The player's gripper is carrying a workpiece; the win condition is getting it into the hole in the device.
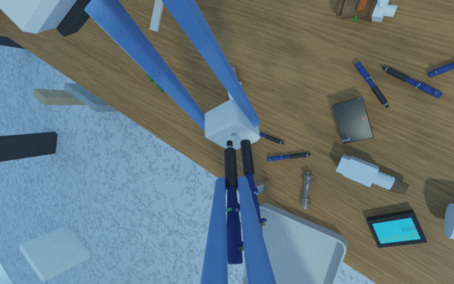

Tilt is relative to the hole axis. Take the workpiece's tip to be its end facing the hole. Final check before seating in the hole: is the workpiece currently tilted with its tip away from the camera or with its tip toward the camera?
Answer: It is tilted with its tip 4° away from the camera.
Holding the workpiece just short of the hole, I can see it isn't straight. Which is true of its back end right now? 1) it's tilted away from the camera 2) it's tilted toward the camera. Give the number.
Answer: 2
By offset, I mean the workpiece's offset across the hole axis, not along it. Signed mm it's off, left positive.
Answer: 3.1 mm
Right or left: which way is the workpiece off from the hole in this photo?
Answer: It's off to the left.
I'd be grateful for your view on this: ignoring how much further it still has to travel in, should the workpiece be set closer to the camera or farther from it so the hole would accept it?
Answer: farther
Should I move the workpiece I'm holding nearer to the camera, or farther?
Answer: I should move it farther.
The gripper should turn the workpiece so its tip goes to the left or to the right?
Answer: So the tip goes to the left.
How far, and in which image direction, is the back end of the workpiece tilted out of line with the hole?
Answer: 2° to the left
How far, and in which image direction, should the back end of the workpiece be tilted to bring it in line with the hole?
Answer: 2° to the right
